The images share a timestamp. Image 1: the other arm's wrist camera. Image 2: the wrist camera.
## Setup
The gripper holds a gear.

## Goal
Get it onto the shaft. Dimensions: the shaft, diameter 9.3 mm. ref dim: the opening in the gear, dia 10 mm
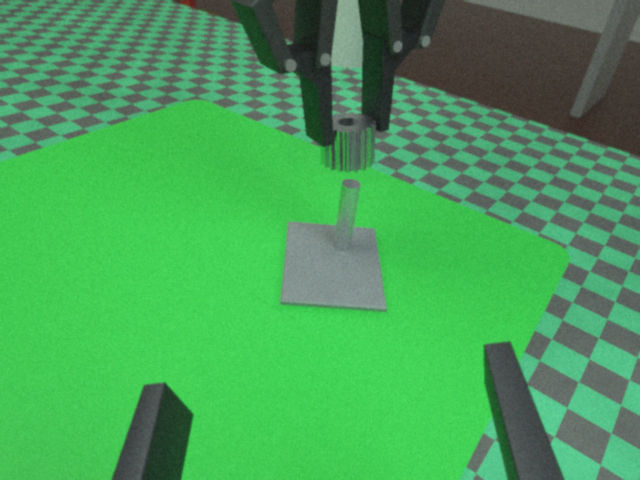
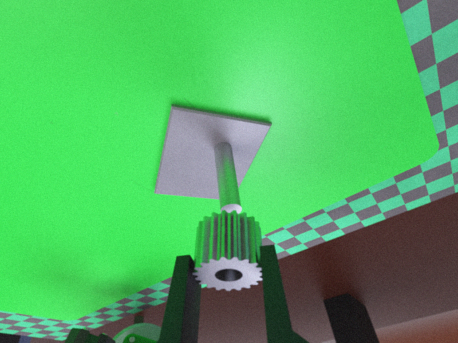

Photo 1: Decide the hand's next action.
Swing the gear's tail end 7 deg right, pivoting on its leading end. Shift the gear 3.2 mm right and 1.8 mm toward the camera. Then slide it straight on.
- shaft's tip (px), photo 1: (351, 183)
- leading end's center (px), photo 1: (347, 160)
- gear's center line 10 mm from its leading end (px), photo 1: (347, 141)
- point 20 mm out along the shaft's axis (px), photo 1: (357, 146)
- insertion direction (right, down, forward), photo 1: [-0.10, 0.81, 0.57]
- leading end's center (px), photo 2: (228, 229)
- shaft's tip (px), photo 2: (231, 210)
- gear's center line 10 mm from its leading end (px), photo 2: (228, 251)
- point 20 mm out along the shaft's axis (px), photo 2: (237, 253)
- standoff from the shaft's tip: 11.0 mm
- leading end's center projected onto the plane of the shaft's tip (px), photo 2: (225, 206)
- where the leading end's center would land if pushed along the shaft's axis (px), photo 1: (345, 180)
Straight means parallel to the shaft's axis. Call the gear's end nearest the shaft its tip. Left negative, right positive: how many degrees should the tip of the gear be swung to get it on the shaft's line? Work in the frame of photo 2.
-6°
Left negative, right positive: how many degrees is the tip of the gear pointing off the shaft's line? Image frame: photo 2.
6°
